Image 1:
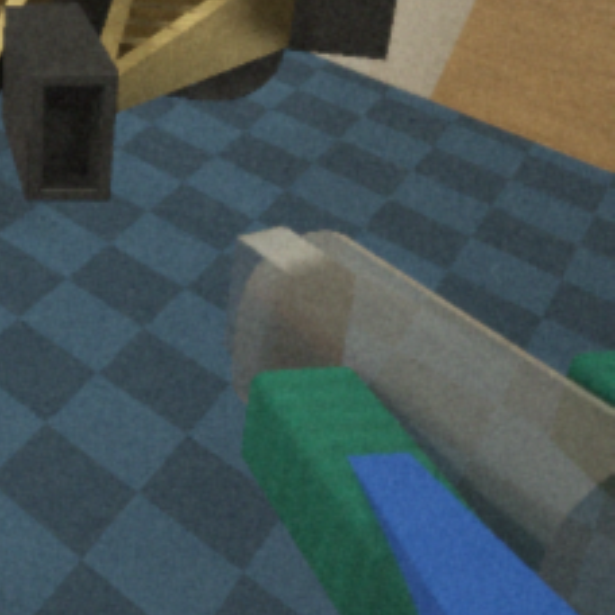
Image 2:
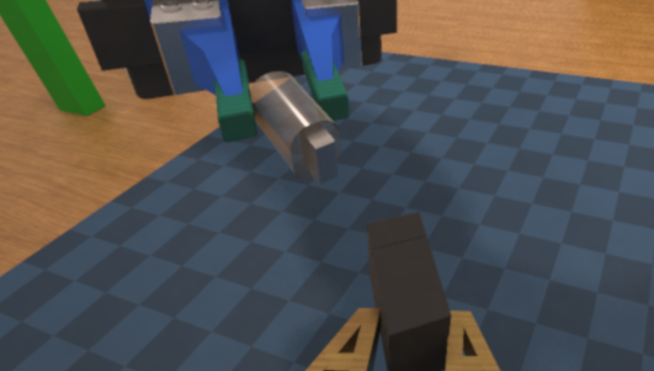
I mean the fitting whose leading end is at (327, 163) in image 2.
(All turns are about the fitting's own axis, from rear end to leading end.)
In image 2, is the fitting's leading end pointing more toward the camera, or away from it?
toward
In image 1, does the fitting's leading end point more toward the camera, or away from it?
away
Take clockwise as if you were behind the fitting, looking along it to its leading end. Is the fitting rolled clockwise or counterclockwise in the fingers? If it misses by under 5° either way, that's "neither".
neither
